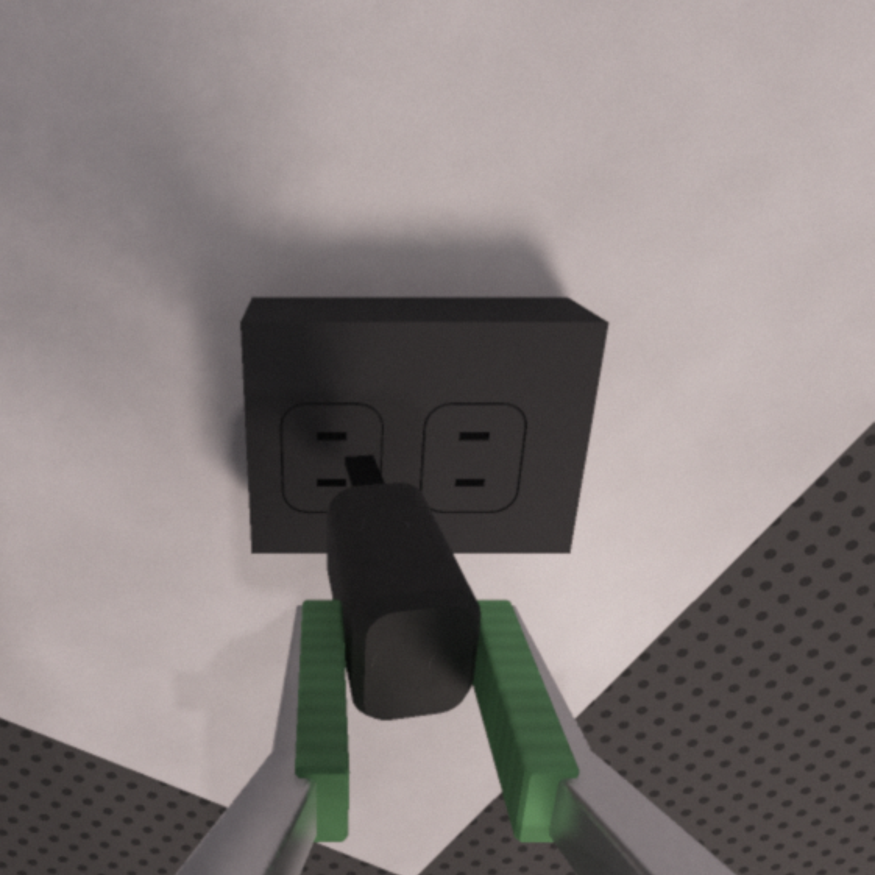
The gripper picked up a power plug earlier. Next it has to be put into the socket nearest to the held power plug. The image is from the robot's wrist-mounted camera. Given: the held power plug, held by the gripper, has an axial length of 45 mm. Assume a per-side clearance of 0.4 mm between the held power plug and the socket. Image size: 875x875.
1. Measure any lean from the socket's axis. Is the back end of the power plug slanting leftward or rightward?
It slants rightward.
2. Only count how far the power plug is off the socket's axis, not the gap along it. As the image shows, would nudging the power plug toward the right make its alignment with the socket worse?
Yes
